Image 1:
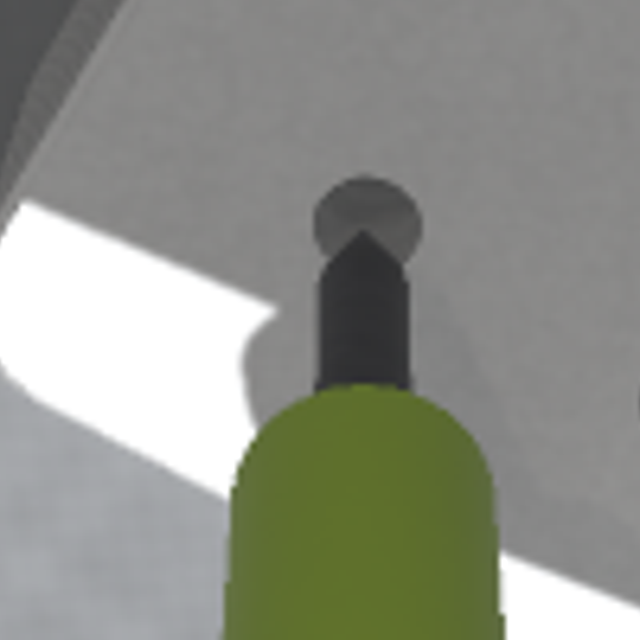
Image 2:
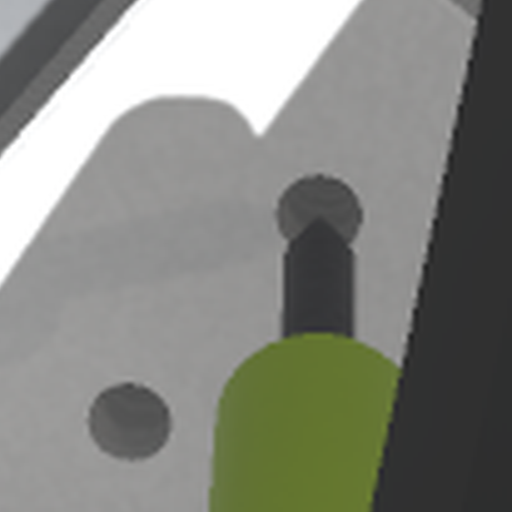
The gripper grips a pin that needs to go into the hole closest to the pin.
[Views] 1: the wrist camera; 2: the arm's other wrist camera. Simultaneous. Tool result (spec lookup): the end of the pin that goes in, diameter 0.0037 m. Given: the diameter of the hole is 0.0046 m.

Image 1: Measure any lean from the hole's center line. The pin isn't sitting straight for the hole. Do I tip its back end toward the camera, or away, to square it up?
Away
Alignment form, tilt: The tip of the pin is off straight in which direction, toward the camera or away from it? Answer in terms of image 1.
The tip is off straight by 4° away from the camera.
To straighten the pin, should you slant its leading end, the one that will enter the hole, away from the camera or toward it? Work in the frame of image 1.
toward
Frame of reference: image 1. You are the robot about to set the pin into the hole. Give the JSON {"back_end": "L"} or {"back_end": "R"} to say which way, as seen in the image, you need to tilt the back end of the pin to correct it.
{"back_end": "L"}
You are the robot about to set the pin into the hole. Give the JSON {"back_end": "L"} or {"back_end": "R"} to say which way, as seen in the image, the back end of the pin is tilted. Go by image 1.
{"back_end": "R"}
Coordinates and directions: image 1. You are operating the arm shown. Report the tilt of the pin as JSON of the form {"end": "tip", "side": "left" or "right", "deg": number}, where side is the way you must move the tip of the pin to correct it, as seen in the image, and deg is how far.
{"end": "tip", "side": "right", "deg": 3}
